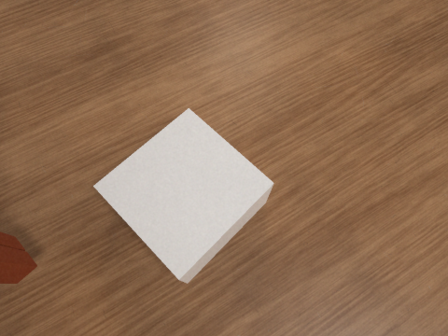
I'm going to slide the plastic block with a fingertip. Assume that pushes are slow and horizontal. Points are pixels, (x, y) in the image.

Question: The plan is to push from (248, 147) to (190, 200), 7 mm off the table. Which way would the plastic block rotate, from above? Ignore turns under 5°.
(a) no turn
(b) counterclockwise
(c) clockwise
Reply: a
